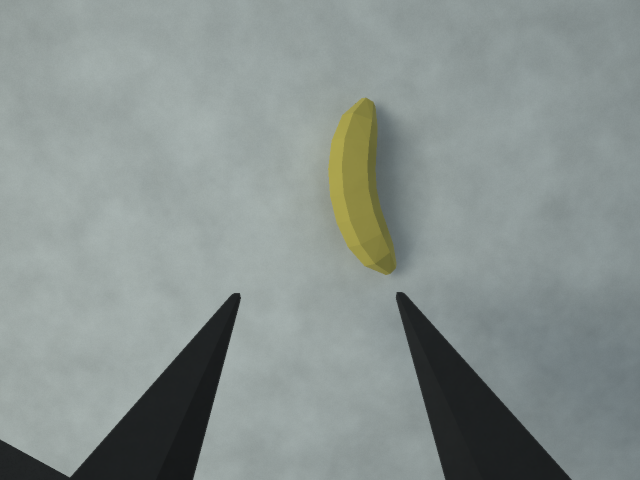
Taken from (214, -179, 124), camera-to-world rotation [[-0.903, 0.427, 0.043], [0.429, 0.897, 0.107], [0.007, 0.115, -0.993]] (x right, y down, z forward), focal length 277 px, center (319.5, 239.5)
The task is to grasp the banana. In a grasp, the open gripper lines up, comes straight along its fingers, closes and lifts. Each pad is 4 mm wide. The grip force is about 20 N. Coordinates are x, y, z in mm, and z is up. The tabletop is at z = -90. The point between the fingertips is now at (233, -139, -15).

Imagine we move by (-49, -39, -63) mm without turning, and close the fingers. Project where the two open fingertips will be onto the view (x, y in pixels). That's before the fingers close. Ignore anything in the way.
(301, 192) and (412, 192)

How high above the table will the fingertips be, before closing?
11 mm

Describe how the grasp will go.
It's held firmly, and lifts cleanly.

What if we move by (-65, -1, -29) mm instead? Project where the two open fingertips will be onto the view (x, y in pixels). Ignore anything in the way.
(347, 234) and (479, 234)

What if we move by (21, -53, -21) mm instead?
(175, 219) and (316, 218)
